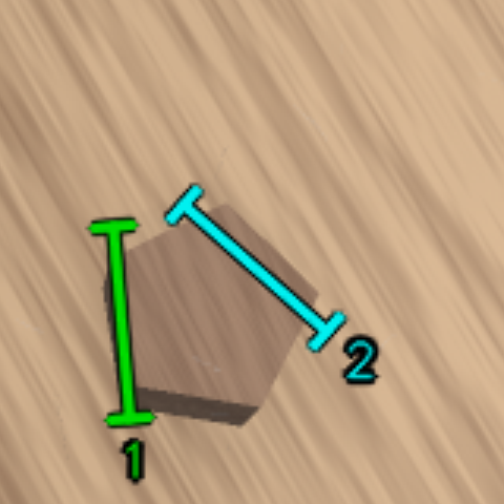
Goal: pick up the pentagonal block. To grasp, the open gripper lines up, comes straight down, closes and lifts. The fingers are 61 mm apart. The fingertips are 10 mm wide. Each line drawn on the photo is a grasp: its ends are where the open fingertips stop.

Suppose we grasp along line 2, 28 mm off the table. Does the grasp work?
Yes.
